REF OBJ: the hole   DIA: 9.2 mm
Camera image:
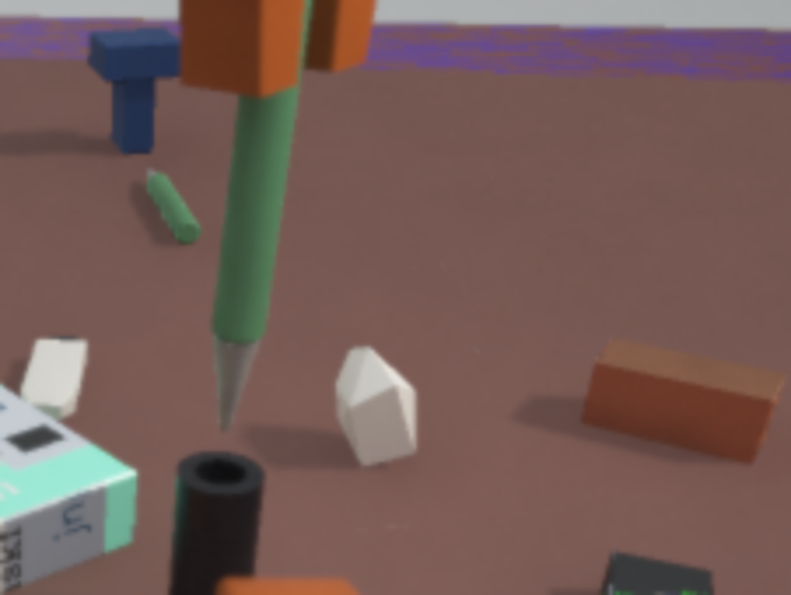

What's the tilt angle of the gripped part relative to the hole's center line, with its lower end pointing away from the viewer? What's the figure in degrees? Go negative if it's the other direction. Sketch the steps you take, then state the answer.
If it were straight, the gripped part would be seen about 62° from end-on
It's seen about 65° from end-on
Its upper end leans 65 - 62 = 3° away from the viewer, so its lower end points toward the viewer
Answer: -3
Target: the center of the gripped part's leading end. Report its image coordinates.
[224, 431]
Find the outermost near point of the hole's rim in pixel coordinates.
[219, 485]
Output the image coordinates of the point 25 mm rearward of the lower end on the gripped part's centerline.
[242, 294]
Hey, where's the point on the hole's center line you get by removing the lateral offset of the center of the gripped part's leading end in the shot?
[223, 434]
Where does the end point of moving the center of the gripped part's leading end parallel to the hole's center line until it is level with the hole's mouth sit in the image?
[221, 468]
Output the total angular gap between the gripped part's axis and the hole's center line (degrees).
4
